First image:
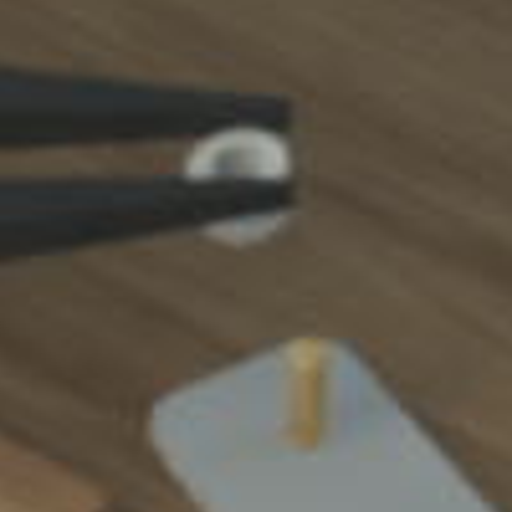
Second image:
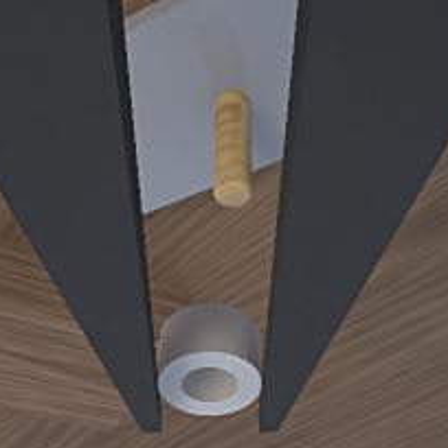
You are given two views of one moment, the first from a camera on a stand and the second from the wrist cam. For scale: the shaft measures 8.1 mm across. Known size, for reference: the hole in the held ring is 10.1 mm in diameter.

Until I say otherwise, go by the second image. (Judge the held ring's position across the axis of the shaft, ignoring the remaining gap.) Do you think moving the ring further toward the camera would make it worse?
Yes

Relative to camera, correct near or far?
Far

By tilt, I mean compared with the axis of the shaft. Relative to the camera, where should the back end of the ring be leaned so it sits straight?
Away from the camera

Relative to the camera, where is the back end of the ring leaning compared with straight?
Toward the camera

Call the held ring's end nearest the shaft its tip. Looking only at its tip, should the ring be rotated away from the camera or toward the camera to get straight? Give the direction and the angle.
Toward the camera, 10°

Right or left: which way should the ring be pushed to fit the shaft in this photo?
It should be pushed to the right.
